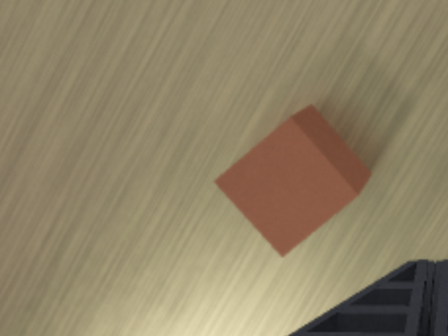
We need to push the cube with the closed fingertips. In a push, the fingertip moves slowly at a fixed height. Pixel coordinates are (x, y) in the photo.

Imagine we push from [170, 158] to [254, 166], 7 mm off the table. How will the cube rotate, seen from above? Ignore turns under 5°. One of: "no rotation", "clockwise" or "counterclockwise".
no rotation
